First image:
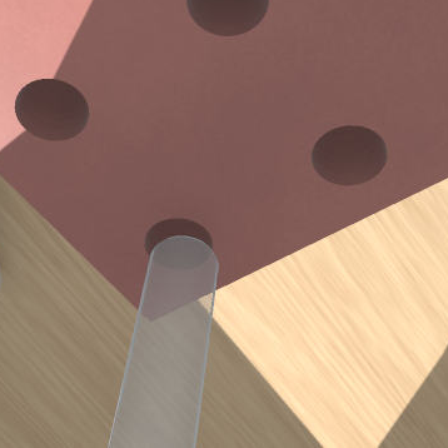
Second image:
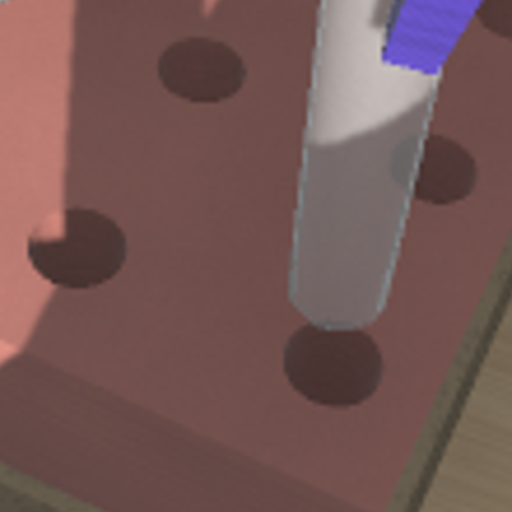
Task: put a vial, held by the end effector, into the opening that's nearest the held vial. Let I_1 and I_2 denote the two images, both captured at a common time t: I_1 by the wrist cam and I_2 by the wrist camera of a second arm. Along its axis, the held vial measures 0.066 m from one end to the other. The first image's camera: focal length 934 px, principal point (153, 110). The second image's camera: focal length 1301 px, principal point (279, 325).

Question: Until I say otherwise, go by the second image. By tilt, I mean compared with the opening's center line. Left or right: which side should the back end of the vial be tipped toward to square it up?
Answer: Right
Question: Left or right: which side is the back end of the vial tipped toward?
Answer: Left
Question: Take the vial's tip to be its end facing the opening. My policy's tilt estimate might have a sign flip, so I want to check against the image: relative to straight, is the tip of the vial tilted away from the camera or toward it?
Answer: The tip is tilted away from the camera.
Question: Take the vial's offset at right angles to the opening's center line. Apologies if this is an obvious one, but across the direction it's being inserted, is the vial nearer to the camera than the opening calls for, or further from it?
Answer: further
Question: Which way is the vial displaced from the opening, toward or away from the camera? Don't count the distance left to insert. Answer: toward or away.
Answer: away
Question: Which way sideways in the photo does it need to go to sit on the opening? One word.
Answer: right
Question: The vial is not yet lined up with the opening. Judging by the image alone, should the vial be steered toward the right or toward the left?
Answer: Toward the right
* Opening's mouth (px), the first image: (178, 244)
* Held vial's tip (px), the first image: (184, 259)
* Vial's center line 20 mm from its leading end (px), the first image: (168, 353)
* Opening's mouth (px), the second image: (333, 362)
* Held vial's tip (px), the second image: (337, 292)
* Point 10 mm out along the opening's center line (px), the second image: (347, 315)
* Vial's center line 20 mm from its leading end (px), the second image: (356, 184)
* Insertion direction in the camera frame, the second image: [-0.12, 0.54, 0.83]
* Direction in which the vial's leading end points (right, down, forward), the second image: [-0.06, 0.52, 0.85]
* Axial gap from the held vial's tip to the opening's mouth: 8.1 mm
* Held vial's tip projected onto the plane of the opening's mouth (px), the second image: (326, 331)
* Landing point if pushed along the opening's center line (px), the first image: (186, 226)
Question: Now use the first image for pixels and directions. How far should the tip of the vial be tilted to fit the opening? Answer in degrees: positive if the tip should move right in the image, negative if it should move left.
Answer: -4.1°
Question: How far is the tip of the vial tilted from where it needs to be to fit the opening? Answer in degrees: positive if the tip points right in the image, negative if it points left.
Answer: +4.1°
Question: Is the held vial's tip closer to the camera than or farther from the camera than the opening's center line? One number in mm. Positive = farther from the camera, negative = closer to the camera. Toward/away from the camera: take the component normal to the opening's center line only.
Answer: -4.2
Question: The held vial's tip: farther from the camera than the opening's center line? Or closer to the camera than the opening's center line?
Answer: Closer
